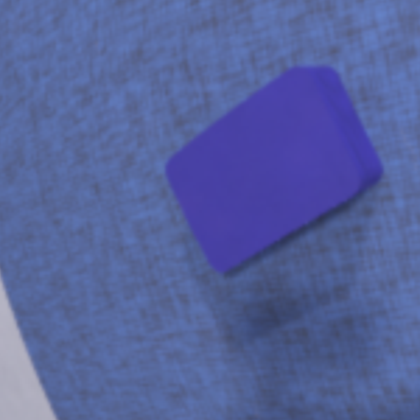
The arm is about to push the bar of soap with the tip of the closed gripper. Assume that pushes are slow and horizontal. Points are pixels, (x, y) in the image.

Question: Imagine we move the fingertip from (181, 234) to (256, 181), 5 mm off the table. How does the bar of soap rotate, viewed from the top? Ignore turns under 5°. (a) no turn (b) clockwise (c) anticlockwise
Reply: a
